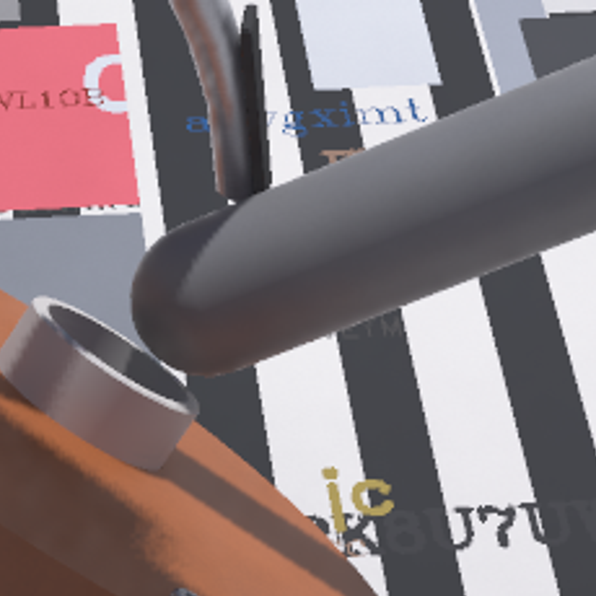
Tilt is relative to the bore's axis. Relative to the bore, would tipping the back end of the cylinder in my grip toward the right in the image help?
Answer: No
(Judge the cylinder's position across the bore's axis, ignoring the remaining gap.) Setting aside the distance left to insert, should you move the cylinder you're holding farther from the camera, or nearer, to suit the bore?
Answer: Nearer
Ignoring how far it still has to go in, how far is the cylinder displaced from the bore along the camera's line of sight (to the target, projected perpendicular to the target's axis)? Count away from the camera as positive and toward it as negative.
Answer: +4 mm
